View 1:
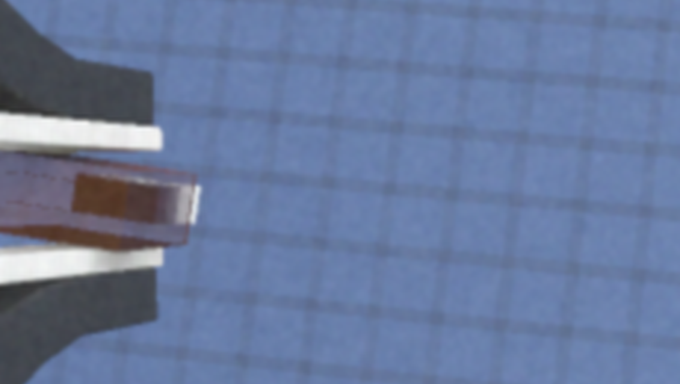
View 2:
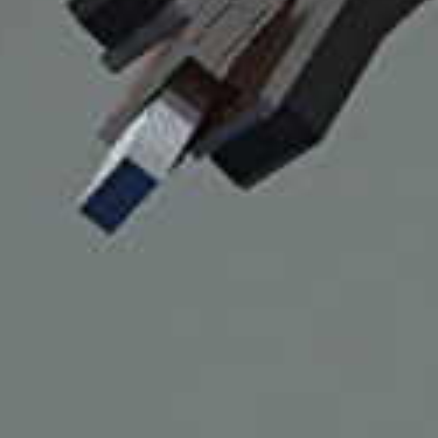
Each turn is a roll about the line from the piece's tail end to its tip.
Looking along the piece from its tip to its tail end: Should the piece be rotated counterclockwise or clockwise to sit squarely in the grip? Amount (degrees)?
9 degrees clockwise

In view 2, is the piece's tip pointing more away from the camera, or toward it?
Toward
